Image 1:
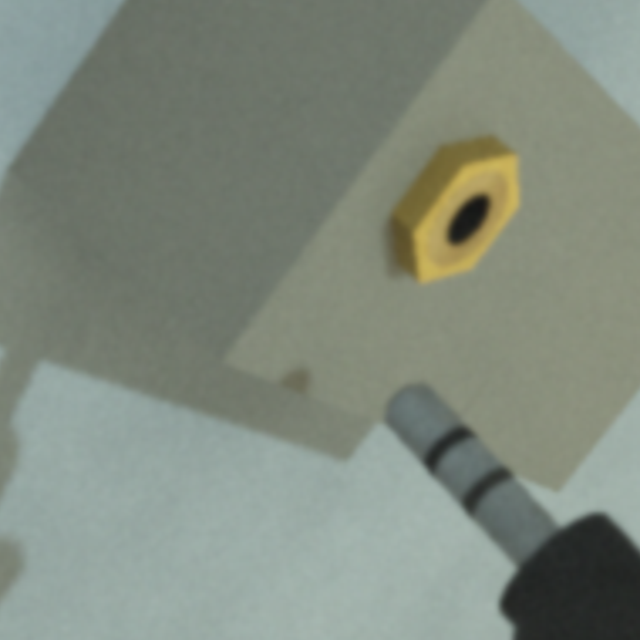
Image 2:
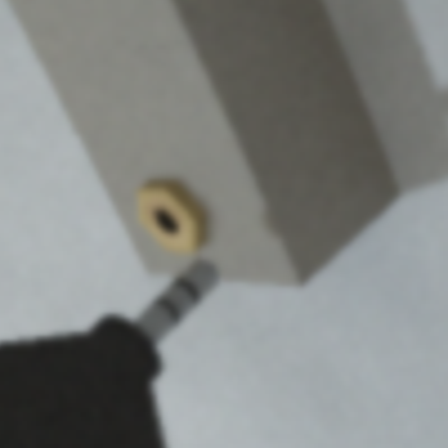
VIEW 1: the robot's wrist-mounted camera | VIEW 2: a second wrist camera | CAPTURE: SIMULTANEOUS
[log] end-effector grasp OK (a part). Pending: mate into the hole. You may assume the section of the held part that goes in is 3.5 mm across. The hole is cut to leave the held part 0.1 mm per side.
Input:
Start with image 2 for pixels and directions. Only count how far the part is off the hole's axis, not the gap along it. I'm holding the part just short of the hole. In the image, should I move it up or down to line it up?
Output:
up

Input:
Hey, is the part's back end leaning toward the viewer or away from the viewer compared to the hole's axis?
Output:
Toward

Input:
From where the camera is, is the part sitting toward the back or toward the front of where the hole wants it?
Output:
front

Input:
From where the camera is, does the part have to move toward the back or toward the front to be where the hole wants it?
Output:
back

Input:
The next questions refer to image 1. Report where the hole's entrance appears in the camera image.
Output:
[468, 219]

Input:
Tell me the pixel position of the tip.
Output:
[402, 399]

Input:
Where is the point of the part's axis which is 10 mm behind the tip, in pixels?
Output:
[510, 516]

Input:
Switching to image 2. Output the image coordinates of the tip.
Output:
[209, 269]

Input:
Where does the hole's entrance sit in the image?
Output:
[166, 221]

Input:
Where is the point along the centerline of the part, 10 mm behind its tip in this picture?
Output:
[152, 324]

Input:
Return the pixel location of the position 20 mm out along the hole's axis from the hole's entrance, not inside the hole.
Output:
[42, 323]

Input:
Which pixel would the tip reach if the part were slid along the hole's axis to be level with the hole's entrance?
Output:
[239, 243]

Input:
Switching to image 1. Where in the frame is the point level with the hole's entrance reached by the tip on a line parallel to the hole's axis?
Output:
[344, 348]
